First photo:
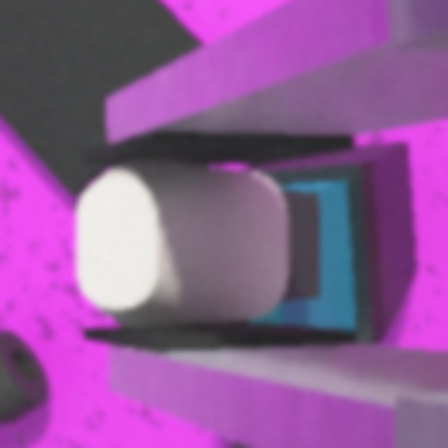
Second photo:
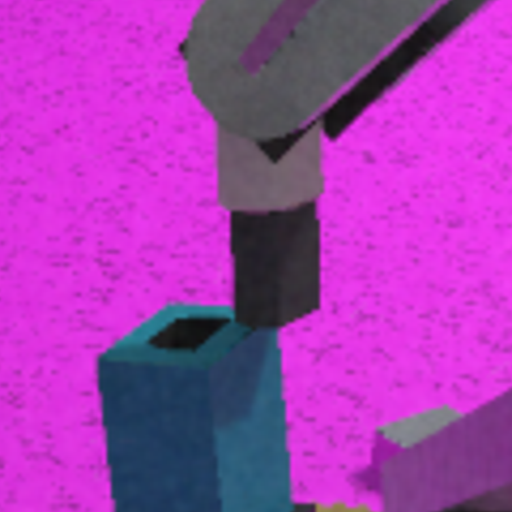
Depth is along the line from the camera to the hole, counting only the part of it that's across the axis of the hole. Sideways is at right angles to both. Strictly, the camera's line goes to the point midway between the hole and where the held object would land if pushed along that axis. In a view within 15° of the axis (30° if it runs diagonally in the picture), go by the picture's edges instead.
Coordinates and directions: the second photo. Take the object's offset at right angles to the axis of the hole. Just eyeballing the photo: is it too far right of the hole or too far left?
It's too far right.
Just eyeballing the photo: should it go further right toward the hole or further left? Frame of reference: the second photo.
It should go further left.
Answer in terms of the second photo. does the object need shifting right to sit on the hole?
no
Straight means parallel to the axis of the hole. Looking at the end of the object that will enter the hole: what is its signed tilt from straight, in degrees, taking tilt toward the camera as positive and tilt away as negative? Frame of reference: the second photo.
7°
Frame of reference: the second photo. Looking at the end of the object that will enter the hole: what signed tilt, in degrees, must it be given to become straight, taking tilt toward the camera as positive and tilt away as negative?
-7°
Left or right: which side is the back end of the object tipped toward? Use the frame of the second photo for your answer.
Right
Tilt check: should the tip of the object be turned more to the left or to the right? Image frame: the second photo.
right
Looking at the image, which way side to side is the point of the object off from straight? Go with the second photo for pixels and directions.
Left
